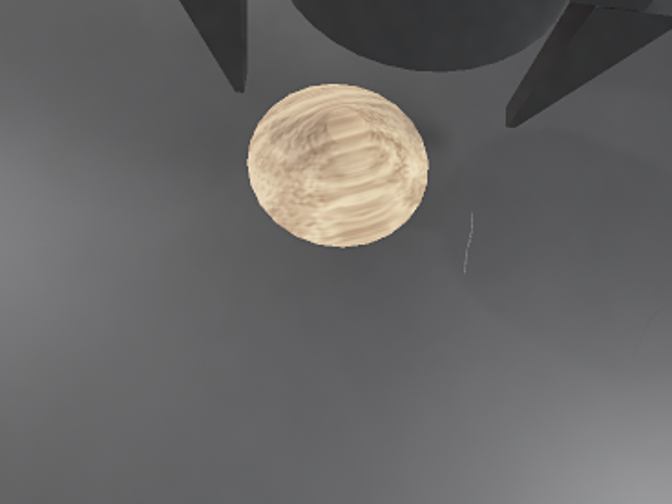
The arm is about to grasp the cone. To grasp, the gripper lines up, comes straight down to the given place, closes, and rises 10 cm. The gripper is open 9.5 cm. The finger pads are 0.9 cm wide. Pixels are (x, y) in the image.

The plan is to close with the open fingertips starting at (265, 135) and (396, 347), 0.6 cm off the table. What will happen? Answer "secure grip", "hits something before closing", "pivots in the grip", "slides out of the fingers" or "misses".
hits something before closing
